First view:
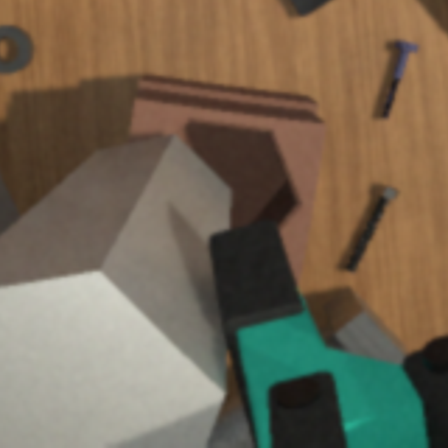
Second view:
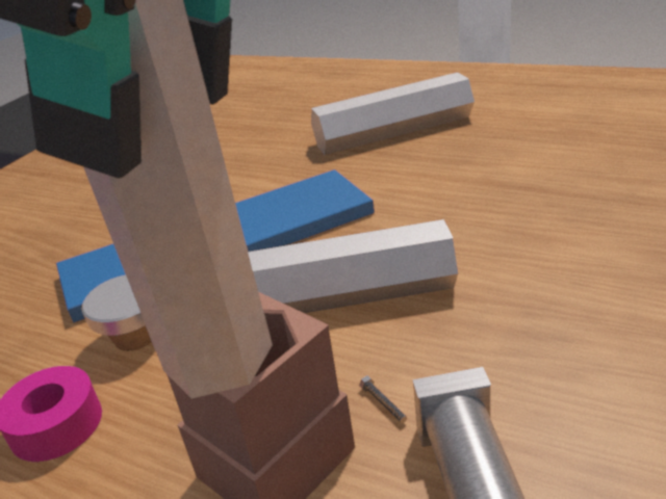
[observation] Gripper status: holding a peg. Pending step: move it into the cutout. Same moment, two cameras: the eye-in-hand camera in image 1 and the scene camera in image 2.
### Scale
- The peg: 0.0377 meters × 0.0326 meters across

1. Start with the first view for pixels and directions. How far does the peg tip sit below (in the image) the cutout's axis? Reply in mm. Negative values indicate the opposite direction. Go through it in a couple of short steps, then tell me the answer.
Tip at [152, 207], cutout at [217, 194]
Gap along the axis ≈ 5.2 mm
Pushed straight in, it lands at [153, 203]
Its miss has a component of 8.3 px down in the image
Scale that way ≈ 3.98 px/mm
Offset = 8.3 / 3.98 = 2.1 mm
Answer: +2.1
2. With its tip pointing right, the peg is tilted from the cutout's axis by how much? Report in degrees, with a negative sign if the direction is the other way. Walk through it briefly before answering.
Tip at [152, 207]
50 mm back along its center line: [128, 257]
If it were straight, that would be at [135, 259]
The difference has a component of 6.6 px left
At about 5.47 px/mm, that's 6.6 / 5.47 = 1.2 mm
Its back end leans asin(1.2 / 50) = 1° that way, so its tip points right
Answer: +1
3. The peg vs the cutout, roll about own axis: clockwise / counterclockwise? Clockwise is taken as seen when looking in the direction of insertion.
counterclockwise
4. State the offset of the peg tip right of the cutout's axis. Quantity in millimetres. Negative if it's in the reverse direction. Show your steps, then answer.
Tip at [152, 207], cutout at [217, 194]
Gap along the axis ≈ 5.2 mm
Pushed straight in, it lands at [153, 203]
Its miss has a component of 64.7 px left
Scale that way ≈ 4.19 px/mm
Offset = 64.7 / 4.19 = 15.4 mm
Answer: -15.4
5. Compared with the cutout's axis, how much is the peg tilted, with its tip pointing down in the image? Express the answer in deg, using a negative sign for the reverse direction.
0
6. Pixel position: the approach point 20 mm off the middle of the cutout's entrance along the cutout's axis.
[218, 210]
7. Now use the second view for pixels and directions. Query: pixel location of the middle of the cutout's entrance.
[244, 340]
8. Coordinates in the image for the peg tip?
[218, 357]
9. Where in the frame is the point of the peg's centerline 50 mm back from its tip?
[178, 236]
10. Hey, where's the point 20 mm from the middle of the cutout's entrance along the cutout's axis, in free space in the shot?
[233, 296]
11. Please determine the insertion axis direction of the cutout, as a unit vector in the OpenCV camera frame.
[0.12, 0.83, 0.54]
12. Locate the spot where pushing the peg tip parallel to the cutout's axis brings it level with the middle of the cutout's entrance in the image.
[221, 368]
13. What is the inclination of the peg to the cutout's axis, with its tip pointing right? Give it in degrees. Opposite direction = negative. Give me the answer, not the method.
+1
